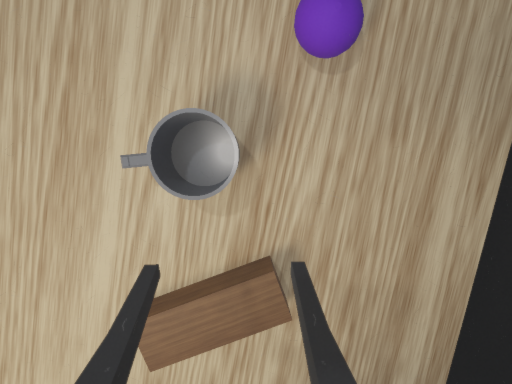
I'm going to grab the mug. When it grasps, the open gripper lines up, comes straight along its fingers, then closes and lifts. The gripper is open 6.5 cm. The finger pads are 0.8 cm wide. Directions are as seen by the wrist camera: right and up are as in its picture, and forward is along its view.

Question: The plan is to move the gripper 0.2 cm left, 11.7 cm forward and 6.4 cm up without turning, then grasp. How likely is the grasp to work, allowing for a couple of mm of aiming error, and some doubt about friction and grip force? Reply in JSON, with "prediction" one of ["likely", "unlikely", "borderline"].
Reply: {"prediction": "likely"}
